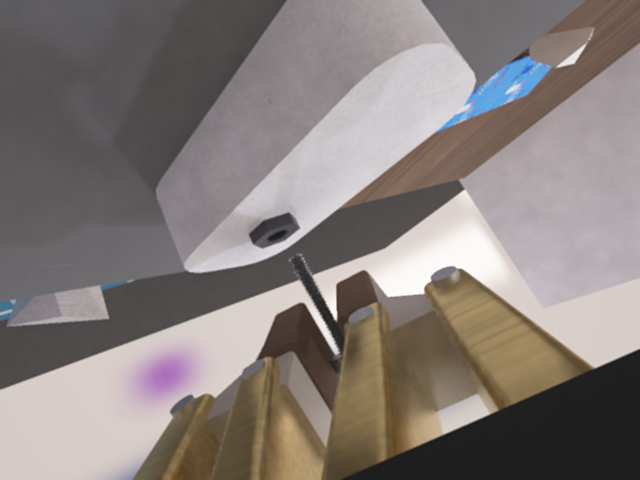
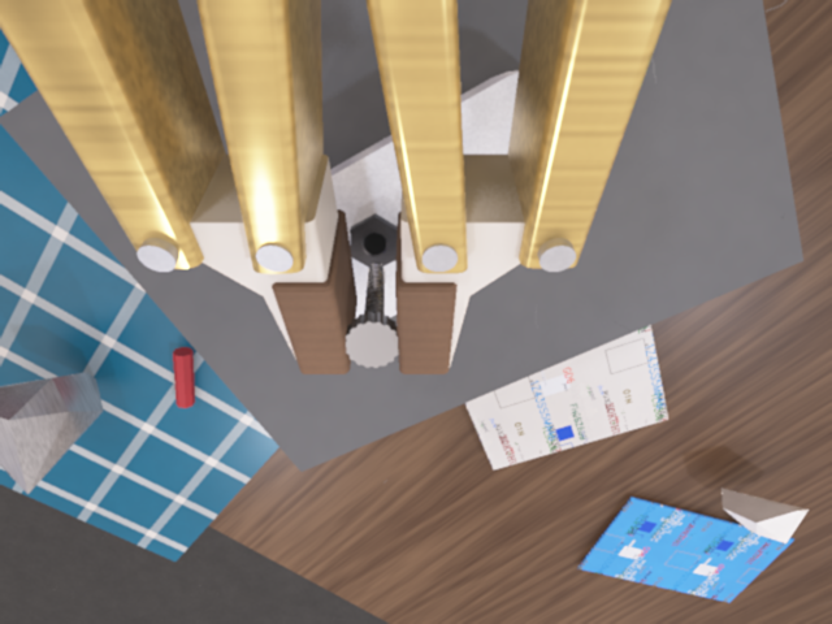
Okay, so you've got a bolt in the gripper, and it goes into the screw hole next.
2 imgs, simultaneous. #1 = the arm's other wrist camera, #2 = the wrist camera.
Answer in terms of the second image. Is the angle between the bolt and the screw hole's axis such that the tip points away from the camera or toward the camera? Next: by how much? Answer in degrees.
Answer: Toward, 4°
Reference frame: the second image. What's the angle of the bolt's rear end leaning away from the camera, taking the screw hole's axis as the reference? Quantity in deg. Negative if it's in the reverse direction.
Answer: 4
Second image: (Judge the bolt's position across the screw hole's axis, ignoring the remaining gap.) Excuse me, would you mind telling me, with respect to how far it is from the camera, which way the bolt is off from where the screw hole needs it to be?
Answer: Too far from the camera
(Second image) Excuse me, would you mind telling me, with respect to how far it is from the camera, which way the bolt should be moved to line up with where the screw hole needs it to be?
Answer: Nearer the camera
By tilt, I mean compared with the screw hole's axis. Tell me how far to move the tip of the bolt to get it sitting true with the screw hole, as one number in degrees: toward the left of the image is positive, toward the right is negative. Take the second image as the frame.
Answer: -3°
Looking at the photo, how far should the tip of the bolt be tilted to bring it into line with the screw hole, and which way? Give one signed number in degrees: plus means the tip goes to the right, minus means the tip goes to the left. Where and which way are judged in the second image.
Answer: 3°
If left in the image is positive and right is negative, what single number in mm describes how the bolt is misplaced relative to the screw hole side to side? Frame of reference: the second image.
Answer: -1.6 mm
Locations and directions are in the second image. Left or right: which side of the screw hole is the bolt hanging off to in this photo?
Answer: right
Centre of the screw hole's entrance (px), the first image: [277, 236]
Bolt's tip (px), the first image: [294, 257]
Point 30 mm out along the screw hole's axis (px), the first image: [331, 348]
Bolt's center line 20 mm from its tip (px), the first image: [333, 326]
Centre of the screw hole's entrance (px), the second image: [374, 244]
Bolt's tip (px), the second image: [376, 270]
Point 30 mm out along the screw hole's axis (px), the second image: [362, 298]
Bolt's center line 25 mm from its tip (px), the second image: [373, 330]
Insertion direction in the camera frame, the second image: [-0.01, -0.44, 0.90]
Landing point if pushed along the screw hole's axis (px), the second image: [378, 261]
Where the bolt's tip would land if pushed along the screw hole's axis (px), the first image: [285, 237]
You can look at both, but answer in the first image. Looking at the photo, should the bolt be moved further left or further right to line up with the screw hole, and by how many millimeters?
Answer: Further left, 1.6 mm
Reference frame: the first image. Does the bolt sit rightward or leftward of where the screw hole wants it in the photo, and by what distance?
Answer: Rightward, 1.6 mm
